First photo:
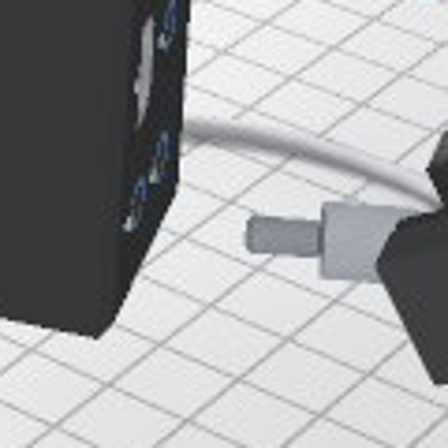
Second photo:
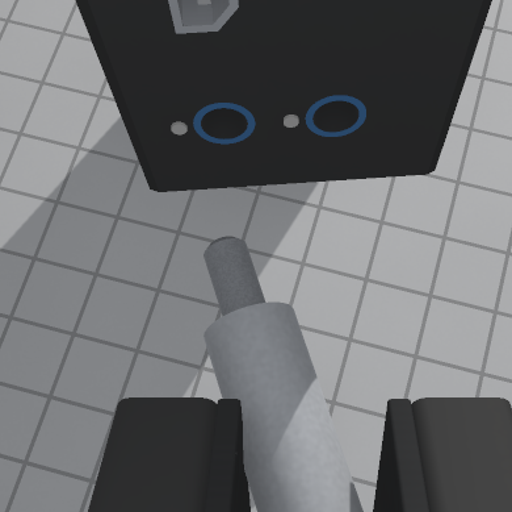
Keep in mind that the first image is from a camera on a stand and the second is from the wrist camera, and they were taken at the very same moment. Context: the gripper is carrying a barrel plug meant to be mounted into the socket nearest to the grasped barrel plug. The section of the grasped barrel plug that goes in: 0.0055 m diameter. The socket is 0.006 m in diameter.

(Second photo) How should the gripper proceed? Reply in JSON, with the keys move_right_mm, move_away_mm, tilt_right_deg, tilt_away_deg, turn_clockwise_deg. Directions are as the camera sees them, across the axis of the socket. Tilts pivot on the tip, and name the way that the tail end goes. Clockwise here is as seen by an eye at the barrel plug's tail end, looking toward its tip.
{"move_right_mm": 0.9, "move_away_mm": -0.8, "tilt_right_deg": -14, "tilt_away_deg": 1, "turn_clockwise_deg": 0}
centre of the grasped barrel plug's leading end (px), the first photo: x=246, y=233
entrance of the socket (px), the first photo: x=137, y=203
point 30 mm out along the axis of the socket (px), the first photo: x=338, y=244
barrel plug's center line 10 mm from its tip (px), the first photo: x=315, y=239
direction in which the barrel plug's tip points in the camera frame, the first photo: [-0.99, -0.06, 0.11]
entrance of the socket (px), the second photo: x=224, y=124
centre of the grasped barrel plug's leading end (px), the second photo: x=223, y=244
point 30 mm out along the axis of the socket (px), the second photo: x=236, y=345
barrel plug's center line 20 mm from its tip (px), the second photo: x=271, y=394
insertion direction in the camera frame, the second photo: [-0.07, -0.97, 0.24]
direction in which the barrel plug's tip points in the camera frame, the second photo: [-0.31, -0.93, 0.22]
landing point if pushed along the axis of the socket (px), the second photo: x=217, y=128
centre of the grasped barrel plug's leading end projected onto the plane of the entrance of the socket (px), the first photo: x=135, y=211
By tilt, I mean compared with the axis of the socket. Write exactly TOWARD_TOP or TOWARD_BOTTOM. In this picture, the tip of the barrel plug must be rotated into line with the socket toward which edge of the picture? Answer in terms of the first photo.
TOWARD_TOP
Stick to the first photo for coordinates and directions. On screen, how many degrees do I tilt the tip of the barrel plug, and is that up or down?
7°, up
